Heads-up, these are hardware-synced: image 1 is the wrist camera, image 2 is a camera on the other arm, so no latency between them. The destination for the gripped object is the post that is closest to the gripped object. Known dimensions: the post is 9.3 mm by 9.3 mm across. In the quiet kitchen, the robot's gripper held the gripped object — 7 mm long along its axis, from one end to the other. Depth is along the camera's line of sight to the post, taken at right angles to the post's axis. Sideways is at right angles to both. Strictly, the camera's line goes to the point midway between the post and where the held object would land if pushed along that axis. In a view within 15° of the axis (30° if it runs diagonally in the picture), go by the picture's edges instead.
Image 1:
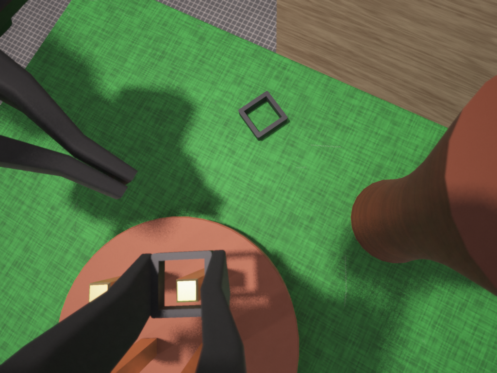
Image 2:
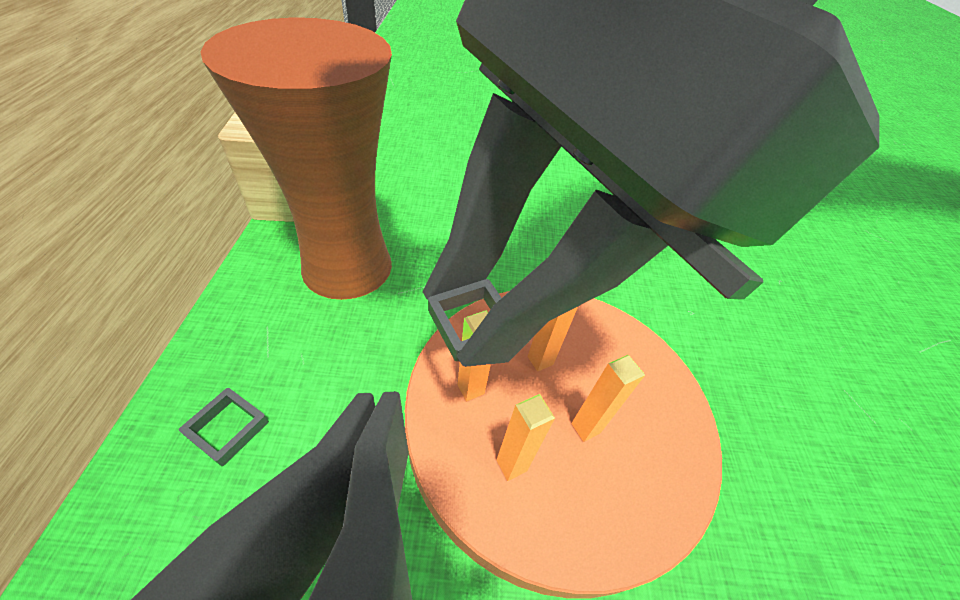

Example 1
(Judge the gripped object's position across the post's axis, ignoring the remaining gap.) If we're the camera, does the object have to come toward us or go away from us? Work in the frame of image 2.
away from us
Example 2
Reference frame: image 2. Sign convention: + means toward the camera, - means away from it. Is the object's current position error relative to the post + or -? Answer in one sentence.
The error is +.
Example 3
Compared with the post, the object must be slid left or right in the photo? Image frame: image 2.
Right
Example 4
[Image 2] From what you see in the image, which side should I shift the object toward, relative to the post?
The right
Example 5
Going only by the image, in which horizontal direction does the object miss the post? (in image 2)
Leftward
